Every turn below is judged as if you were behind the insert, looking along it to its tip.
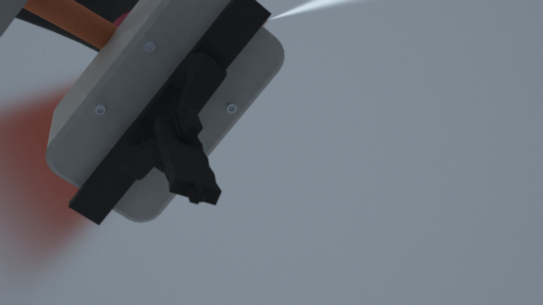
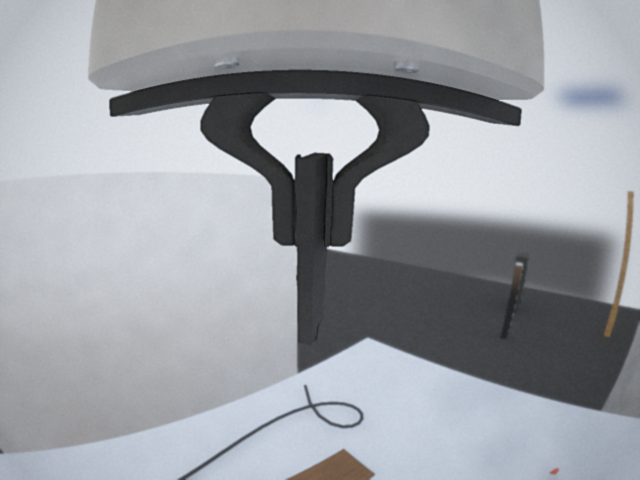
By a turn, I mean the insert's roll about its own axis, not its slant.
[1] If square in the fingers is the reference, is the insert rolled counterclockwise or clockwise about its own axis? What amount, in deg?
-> Clockwise, 17°

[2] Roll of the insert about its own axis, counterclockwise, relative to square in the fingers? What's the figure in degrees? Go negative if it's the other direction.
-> -17

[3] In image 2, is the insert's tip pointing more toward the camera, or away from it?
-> Away

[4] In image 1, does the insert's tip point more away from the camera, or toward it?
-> Toward
